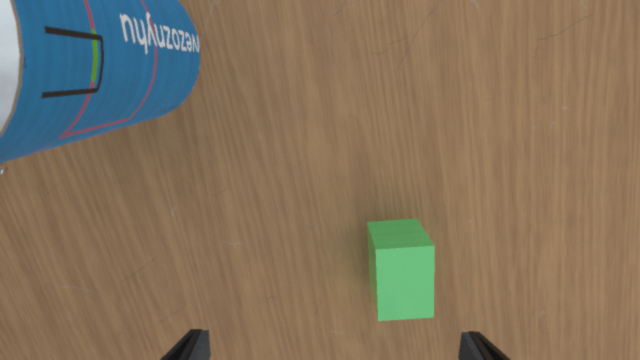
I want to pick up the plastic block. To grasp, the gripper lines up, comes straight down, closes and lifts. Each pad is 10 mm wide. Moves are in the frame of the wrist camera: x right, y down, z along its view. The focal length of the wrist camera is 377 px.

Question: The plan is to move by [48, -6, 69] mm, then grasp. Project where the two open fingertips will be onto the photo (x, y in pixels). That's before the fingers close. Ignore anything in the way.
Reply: [342, 273] and [503, 274]

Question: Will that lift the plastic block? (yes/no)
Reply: yes

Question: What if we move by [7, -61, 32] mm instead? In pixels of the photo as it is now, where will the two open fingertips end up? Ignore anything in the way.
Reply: [248, 162] and [447, 164]

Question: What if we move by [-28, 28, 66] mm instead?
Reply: [192, 340] and [355, 341]

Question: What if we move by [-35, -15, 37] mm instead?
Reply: [154, 269] and [346, 271]

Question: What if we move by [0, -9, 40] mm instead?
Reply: [236, 281] and [425, 283]

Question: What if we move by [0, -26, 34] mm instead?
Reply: [233, 246] and [429, 247]

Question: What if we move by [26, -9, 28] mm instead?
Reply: [294, 290] and [498, 292]

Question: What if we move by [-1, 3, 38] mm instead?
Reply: [233, 311] and [425, 313]
